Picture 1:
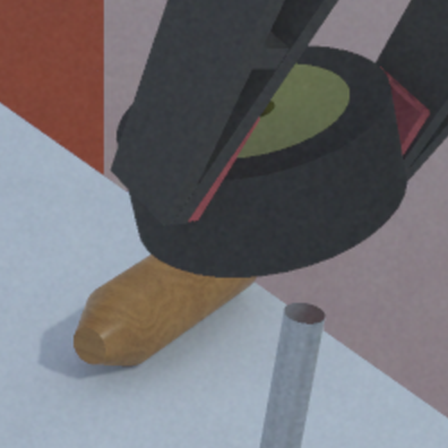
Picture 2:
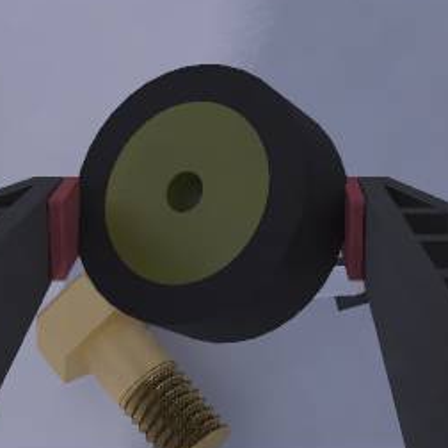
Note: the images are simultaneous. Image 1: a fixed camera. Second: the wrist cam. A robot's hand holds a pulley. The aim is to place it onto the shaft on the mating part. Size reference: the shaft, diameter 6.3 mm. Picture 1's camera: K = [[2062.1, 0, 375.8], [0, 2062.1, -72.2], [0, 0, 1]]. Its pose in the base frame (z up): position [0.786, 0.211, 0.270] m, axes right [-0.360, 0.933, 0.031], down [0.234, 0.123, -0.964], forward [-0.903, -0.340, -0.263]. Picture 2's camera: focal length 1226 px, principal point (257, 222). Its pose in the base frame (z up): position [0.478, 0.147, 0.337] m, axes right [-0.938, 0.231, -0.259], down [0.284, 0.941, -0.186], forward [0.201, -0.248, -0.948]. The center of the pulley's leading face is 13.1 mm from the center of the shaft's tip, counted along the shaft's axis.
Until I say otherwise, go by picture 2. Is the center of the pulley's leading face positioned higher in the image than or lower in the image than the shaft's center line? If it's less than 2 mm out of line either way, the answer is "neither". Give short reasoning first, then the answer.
Leading end at (235, 219), shaft at (243, 282)
Gap along the axis ≈ 13.1 mm
Pushed straight on, it lands at (253, 222)
Its miss has a component of 59.4 px toward the top of the picture
Scale that way ≈ 5.79 px/mm
Offset = 59.4 / 5.79 = 10.3 mm
So: higher

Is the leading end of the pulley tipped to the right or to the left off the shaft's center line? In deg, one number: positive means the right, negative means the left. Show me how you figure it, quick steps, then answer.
Leading end at (235, 219)
10 mm back along its center line: (205, 202)
If it were straight, that would be at (220, 216)
The difference has a component of 15.9 px to the left
At about 6.22 px/mm, that's 15.9 / 6.22 = 2.6 mm
Its back end leans asin(2.6 / 10) = 15° that way, so its leading end points to the right
So: 15

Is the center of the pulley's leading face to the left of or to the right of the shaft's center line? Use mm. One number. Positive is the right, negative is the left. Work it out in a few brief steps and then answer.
Leading end at (235, 219), shaft at (243, 282)
Gap along the axis ≈ 13.1 mm
Pushed straight on, it lands at (253, 222)
Its miss has a component of 9.5 px to the right
Scale that way ≈ 5.62 px/mm
Offset = 9.5 / 5.62 = 1.7 mm
So: 1.7

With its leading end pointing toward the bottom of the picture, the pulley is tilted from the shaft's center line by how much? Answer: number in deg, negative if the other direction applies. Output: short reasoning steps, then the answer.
Leading end at (235, 219)
10 mm back along its center line: (205, 202)
If it were straight, that would be at (220, 216)
The difference has a component of 13.8 px toward the top of the picture
At about 6.44 px/mm, that's 13.8 / 6.44 = 2.1 mm
Its back end leans asin(2.1 / 10) = 12° that way, so its leading end points toward the bottom of the picture
So: 12
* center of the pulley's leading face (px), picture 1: (273, 204)
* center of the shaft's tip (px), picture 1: (304, 313)
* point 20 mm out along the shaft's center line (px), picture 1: (326, 192)
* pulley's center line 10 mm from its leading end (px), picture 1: (261, 146)
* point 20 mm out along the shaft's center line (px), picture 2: (214, 282)
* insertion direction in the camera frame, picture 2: [0.22, 0.04, 0.97]
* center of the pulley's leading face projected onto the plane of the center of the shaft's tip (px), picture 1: (260, 281)

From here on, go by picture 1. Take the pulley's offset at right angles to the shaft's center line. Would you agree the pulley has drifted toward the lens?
No

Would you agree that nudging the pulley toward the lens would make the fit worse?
No
